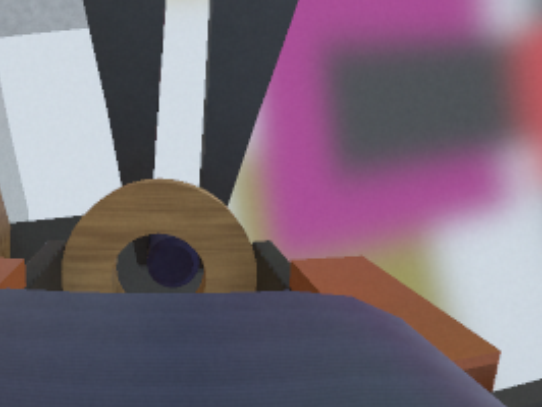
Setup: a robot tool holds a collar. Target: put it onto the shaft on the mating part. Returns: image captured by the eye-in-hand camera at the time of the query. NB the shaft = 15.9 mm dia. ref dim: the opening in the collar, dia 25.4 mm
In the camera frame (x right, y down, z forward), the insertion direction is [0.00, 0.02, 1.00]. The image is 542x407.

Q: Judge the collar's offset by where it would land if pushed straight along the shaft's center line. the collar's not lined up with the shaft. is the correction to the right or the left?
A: to the right
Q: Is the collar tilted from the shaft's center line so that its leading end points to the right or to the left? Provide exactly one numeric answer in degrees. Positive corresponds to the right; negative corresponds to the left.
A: 1
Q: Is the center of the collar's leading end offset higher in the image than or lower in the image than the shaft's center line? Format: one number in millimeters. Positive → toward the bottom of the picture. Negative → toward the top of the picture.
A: 0.1
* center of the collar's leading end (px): (160, 268)
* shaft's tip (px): (173, 264)
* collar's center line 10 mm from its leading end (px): (158, 277)
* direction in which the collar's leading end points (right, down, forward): [0.02, 0.03, 1.00]
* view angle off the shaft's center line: 14°
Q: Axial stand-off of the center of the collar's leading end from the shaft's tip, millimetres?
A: Hard to tell from nearly end-on: probably 0 to 15 mm. A side view would help.
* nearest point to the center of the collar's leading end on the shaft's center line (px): (173, 267)
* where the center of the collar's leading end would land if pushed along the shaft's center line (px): (160, 264)
